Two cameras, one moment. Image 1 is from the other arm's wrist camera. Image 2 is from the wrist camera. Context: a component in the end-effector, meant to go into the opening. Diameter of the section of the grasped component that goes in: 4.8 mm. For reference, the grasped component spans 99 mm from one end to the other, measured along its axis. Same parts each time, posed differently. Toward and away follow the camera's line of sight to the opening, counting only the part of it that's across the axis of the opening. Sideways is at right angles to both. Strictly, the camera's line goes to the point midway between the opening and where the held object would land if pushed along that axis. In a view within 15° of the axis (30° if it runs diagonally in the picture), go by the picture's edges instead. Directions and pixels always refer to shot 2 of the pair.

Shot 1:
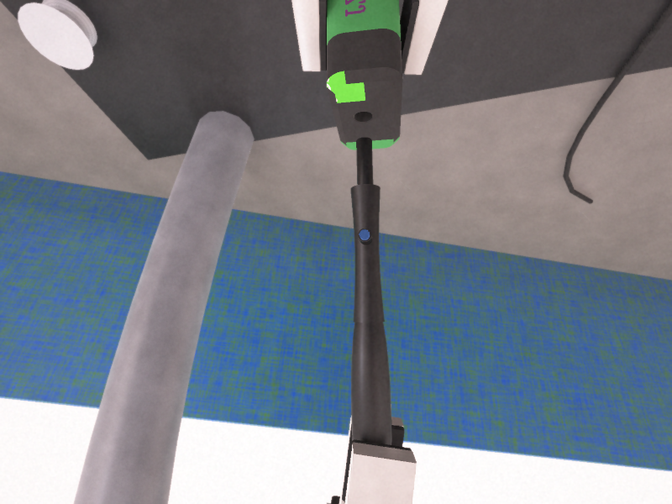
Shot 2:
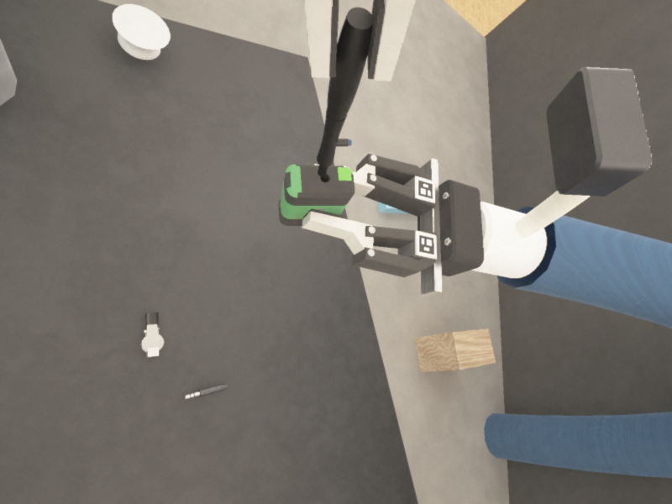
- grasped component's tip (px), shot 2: [321, 172]
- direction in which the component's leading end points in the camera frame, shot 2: [-0.15, 0.26, 0.95]
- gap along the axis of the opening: 6 mm

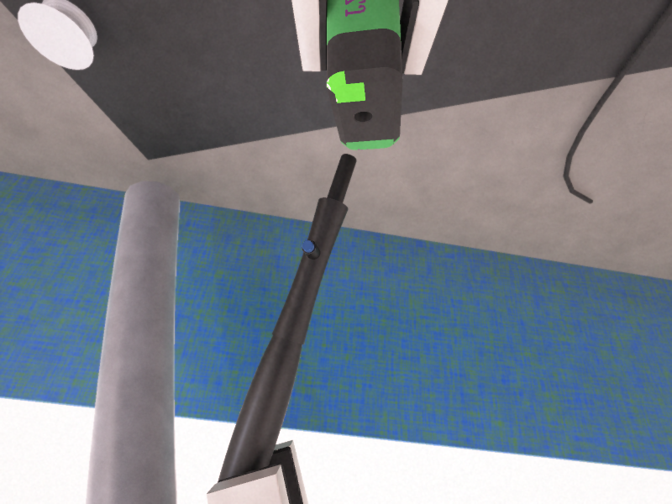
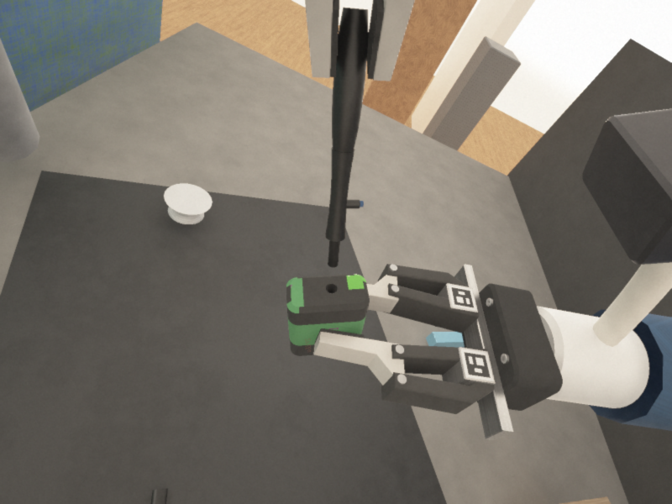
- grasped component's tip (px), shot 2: [332, 264]
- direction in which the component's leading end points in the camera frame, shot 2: [-0.08, 0.83, 0.55]
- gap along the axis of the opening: 13 mm

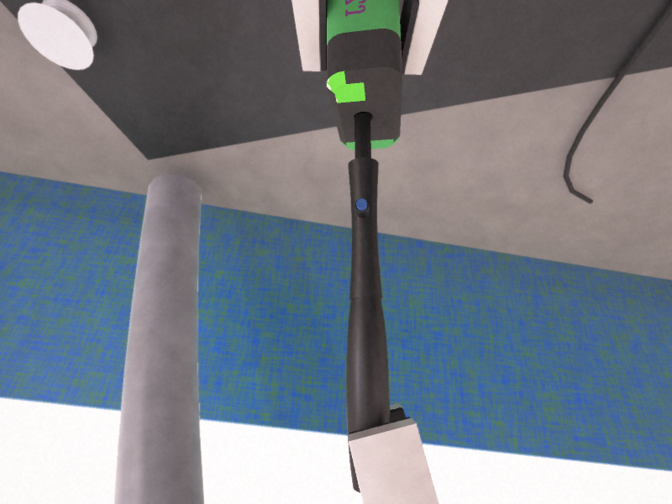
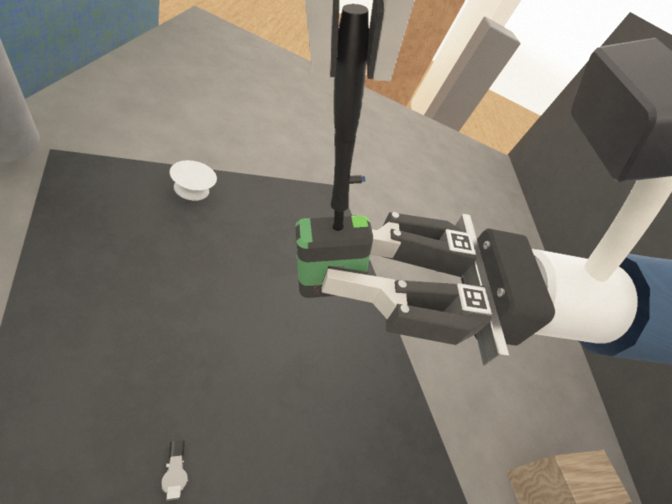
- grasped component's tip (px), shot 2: [338, 225]
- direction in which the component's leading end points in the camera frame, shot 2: [-0.05, 0.61, 0.79]
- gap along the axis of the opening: 0 mm

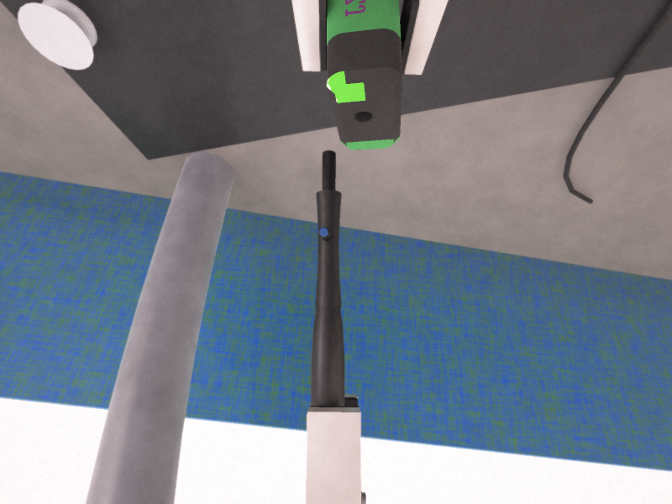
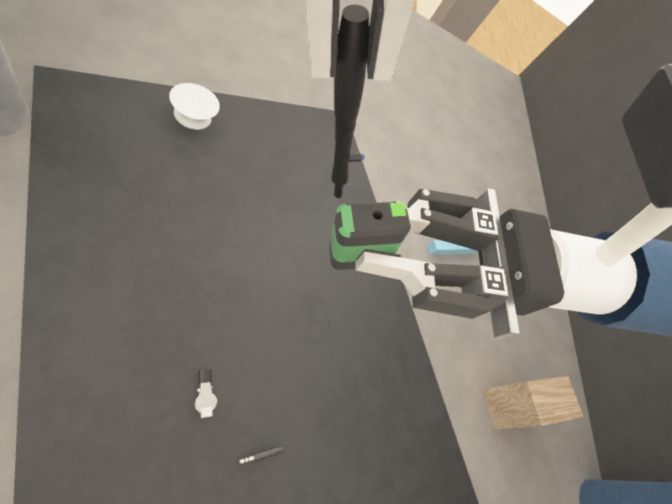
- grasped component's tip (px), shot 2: [338, 194]
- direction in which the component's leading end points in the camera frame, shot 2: [-0.05, 0.40, 0.91]
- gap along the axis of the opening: 0 mm
